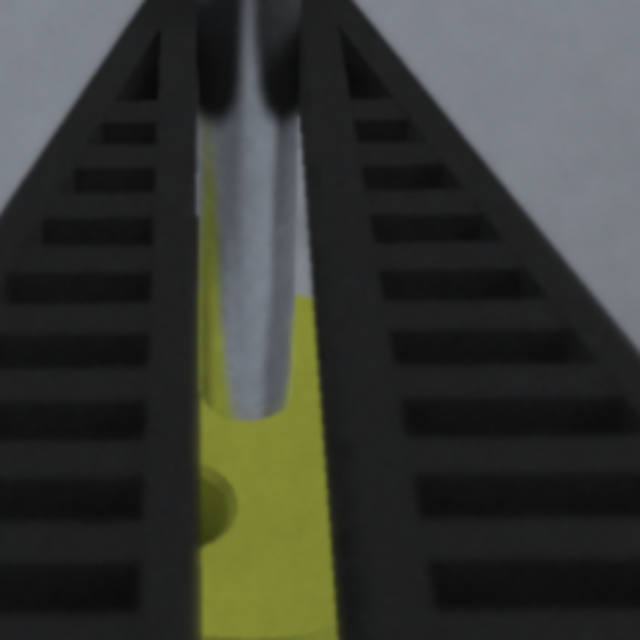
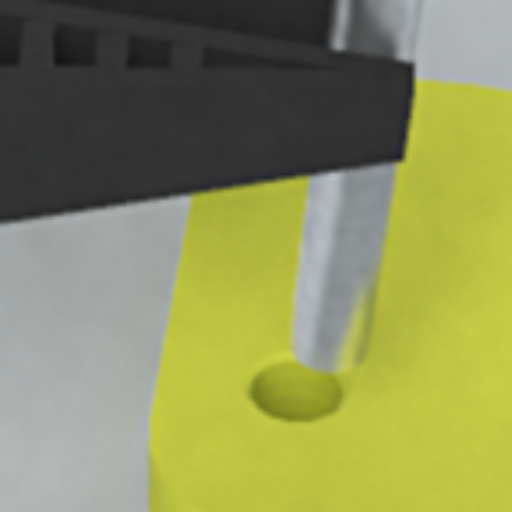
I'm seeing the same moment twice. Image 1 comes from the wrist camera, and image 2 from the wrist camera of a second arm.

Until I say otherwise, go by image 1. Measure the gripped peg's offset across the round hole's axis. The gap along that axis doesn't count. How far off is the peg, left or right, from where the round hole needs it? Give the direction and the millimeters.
5.4 mm right
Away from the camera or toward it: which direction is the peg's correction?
Toward the camera.
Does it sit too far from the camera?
Yes.
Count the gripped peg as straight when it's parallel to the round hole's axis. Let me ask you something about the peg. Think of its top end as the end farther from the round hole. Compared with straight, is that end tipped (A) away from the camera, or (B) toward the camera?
A
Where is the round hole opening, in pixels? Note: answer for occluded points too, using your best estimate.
[175, 505]
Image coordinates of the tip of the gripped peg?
[246, 389]
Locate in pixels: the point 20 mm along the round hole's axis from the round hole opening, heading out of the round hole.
[168, 300]
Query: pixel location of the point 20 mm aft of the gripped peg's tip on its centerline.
[247, 160]
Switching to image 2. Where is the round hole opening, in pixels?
[296, 385]
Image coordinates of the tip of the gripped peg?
[328, 344]
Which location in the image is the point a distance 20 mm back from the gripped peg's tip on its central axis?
[356, 150]
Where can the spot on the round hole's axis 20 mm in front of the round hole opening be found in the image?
[308, 200]
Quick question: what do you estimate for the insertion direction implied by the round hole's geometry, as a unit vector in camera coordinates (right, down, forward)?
[-0.02, 0.66, 0.75]
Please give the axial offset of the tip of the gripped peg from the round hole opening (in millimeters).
9.4
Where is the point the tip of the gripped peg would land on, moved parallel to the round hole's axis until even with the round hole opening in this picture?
[322, 429]
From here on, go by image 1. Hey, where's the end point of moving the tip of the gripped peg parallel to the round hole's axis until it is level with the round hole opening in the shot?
[247, 482]
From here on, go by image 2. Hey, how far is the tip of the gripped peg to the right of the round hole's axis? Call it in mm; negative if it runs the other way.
2.5
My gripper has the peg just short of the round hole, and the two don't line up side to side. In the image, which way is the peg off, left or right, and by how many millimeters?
Right, 2.5 mm
